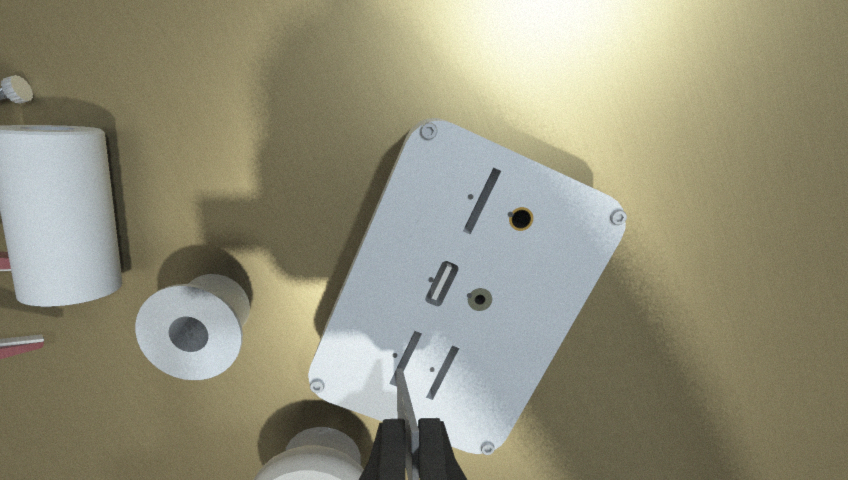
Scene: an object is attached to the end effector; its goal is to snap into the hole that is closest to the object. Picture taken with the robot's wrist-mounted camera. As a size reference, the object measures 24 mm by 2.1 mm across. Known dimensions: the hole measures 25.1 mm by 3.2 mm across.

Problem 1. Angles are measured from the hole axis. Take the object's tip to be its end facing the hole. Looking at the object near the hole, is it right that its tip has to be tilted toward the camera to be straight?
No
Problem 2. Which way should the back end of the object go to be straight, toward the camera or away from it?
Toward the camera, by 2°.
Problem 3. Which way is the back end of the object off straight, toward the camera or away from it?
Away from the camera, by 2°.
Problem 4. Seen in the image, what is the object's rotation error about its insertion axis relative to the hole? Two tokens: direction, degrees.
anticlockwise 24
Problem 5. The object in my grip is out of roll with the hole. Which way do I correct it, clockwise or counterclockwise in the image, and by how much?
Clockwise, by 24°.
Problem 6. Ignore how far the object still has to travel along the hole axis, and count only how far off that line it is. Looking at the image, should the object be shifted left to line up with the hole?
No
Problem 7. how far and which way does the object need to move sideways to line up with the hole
1.8 mm right
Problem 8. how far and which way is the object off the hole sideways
1.8 mm left
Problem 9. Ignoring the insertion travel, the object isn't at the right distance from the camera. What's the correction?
Bring it closer to the camera.
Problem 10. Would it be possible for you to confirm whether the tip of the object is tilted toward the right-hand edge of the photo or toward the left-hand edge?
It is tilted toward the left-hand edge.
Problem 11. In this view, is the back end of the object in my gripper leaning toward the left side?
No
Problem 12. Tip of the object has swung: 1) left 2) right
1
